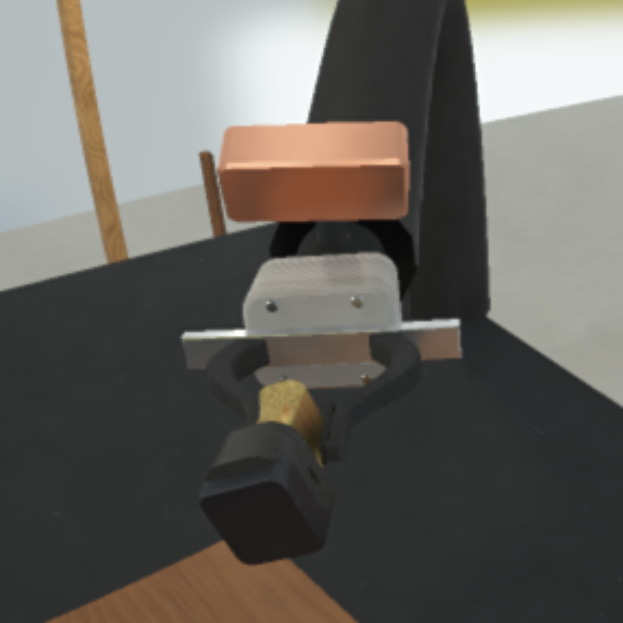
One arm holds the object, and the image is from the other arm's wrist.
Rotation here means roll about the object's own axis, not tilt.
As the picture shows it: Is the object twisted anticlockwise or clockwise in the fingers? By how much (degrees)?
Anticlockwise, 19.2°

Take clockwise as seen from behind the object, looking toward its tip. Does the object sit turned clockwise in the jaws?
Yes

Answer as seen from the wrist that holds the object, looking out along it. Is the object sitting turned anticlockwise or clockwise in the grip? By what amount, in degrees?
Clockwise, 19.2°

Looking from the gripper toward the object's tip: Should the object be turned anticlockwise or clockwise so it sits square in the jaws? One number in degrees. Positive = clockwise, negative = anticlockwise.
-19.2
